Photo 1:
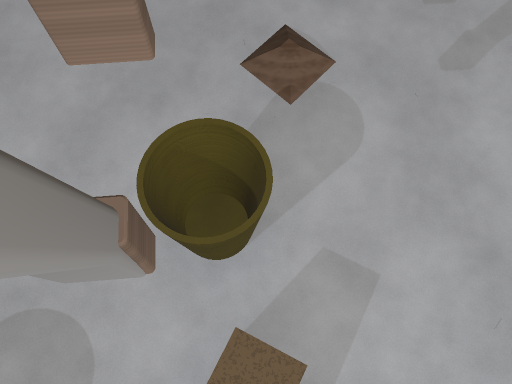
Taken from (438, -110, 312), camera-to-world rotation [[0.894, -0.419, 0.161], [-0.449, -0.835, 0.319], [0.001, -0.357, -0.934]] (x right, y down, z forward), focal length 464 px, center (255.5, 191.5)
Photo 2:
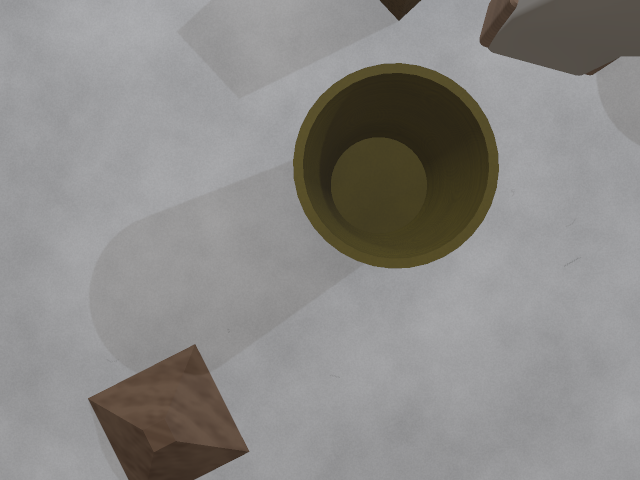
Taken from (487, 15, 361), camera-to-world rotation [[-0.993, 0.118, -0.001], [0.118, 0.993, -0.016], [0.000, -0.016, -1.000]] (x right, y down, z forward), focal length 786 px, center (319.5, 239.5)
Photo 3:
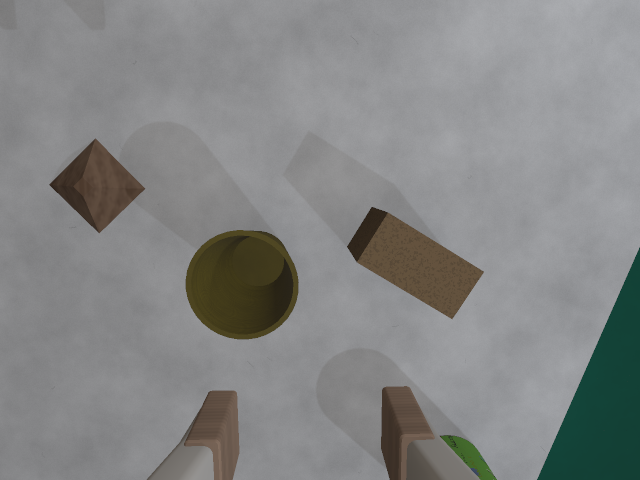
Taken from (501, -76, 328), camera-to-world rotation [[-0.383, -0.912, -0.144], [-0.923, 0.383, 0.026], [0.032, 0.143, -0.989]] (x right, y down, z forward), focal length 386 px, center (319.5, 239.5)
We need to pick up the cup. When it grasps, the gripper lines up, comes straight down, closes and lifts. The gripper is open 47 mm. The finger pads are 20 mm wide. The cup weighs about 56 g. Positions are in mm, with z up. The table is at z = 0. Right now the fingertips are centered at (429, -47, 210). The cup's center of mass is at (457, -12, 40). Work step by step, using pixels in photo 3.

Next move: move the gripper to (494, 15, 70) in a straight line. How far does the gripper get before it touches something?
Path of the gripper's tip: (310, 420) to (185, 246)
Height above the table: 210 mm to 70 mm
After 151 mm, a finger hits the cup at (230, 236).
Answer: About 151 mm
